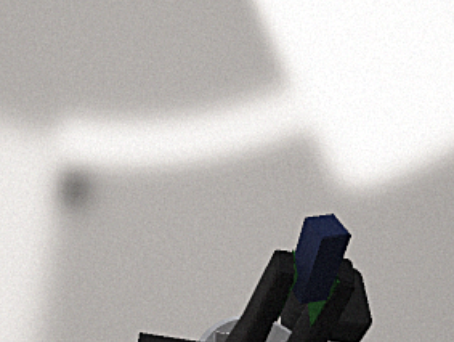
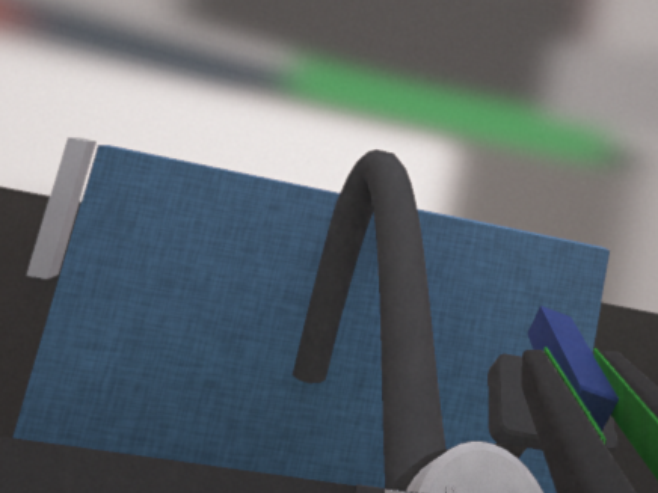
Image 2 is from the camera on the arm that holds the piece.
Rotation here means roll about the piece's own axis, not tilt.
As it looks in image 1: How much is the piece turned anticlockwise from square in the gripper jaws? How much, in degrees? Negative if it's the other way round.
+20
